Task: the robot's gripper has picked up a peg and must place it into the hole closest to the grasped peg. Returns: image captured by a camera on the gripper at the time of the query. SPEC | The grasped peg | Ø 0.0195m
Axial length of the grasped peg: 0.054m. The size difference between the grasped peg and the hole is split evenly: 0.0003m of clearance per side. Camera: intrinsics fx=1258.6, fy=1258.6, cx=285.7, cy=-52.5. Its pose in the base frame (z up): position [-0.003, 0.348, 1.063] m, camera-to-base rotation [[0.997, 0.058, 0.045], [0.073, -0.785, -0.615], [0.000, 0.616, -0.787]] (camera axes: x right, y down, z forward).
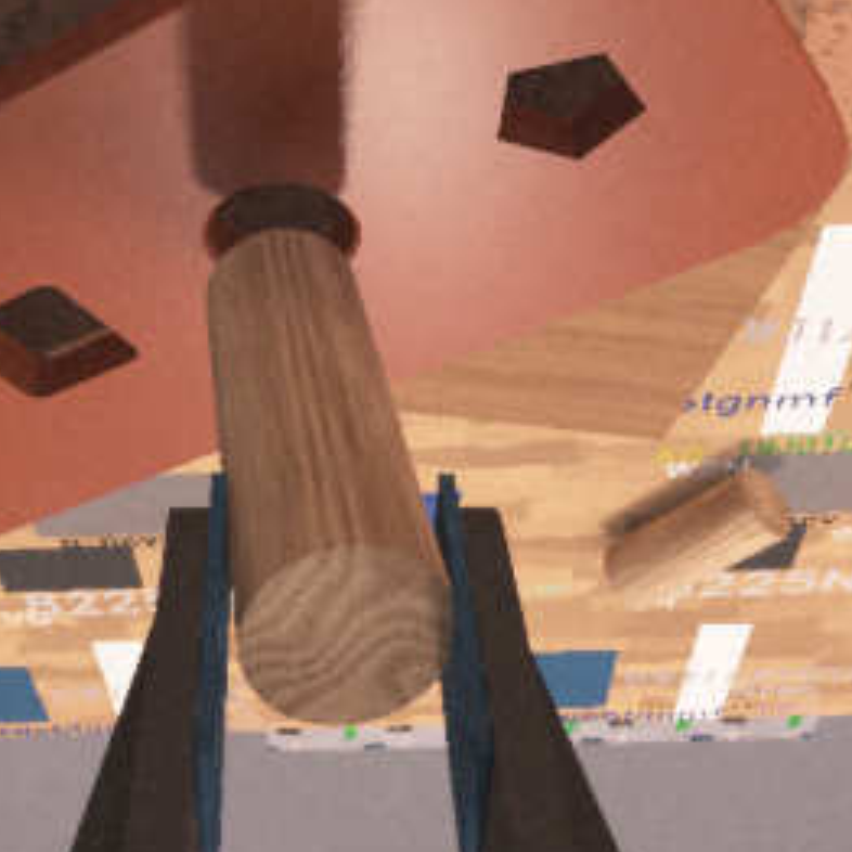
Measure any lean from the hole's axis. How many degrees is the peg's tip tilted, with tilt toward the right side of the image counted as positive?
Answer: -6°

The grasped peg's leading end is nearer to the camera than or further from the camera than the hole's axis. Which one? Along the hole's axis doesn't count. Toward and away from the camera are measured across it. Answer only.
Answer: nearer

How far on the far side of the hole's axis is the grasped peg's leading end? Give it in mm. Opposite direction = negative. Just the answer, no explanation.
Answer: -1.8

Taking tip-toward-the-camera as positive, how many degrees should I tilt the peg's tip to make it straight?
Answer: 22 degrees

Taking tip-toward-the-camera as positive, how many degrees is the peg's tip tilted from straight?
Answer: -22 degrees

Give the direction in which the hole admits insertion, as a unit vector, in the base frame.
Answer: [0.00, 0.00, -1.00]

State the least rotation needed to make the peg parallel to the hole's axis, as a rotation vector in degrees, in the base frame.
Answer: [22, -5, 0]

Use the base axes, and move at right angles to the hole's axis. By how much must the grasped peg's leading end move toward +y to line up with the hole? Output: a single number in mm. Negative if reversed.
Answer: -1.8

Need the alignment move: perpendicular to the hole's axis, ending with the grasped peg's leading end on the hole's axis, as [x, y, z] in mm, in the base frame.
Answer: [0.1, -1.8, 0.0]

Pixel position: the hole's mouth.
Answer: [281, 236]

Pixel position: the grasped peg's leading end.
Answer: [281, 296]

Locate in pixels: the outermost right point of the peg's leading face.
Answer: [356, 292]

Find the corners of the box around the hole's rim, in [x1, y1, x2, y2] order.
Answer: [207, 187, 355, 282]

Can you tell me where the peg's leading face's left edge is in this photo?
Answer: [205, 301]

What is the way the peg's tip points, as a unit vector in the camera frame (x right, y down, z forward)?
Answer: [-0.11, -0.28, 0.95]

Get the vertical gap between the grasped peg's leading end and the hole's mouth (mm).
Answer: 11.1

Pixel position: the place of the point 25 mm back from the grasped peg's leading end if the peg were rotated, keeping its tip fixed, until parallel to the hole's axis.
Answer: [280, 483]

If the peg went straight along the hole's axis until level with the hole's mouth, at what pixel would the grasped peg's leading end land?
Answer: [281, 228]
